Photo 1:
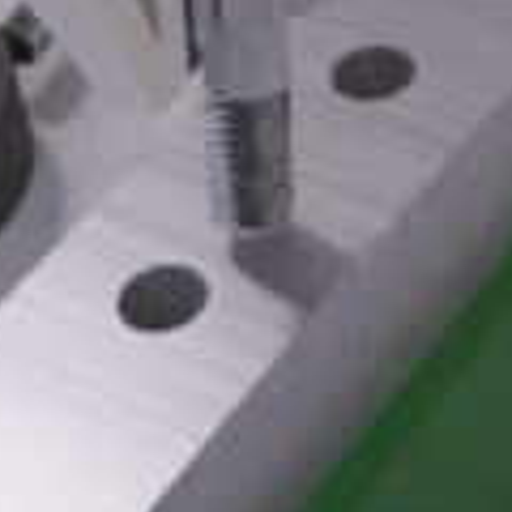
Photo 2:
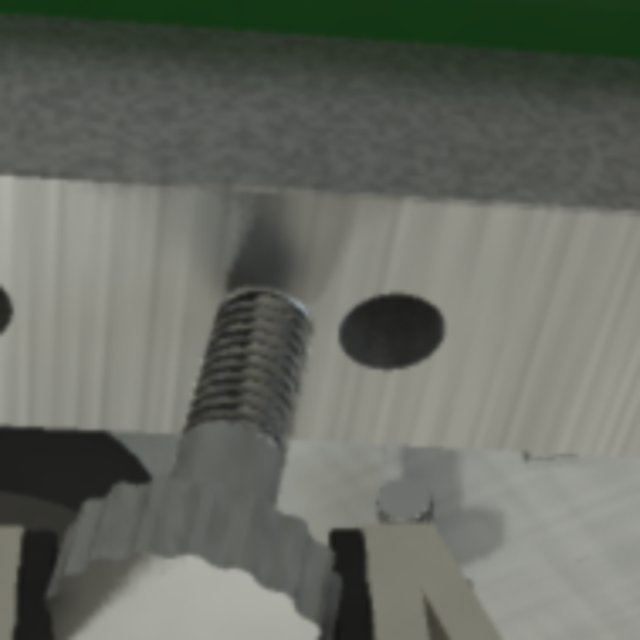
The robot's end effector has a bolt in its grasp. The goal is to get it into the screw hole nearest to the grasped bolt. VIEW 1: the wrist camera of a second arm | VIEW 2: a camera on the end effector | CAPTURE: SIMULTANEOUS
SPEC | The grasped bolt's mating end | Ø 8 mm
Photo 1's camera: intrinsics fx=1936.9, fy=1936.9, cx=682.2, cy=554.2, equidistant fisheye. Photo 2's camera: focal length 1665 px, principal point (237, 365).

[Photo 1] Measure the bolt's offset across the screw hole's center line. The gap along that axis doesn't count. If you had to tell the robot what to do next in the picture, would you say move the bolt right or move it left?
I'd say move it left.

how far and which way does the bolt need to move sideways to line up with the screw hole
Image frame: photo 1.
9.8 mm left

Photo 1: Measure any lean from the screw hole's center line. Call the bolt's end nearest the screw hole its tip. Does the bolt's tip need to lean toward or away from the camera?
It needs to lean away from the camera.

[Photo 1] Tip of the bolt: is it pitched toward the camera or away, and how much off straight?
Toward, 9°

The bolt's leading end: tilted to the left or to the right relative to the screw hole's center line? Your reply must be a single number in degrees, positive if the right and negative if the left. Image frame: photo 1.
-8

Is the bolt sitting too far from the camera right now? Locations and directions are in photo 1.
Yes

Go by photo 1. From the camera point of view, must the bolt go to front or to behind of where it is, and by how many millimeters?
To front, 5.2 mm
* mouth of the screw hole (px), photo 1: (162, 298)
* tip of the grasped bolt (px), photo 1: (252, 214)
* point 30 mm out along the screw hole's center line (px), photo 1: (96, 45)
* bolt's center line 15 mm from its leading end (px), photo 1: (245, 73)
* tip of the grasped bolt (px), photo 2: (265, 320)
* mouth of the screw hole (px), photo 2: (392, 332)
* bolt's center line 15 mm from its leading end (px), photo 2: (230, 462)
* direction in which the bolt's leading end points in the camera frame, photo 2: [0.18, -0.70, 0.69]
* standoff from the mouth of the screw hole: 0.25 cm
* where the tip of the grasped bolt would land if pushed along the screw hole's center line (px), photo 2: (264, 298)
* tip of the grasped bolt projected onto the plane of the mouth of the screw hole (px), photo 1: (256, 233)

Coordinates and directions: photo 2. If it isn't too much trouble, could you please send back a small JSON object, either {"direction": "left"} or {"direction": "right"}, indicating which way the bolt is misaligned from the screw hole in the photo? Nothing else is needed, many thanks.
{"direction": "left"}

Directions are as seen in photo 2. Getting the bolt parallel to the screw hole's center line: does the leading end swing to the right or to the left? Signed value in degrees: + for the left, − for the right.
+12

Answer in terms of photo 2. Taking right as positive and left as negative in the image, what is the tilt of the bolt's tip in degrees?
12°
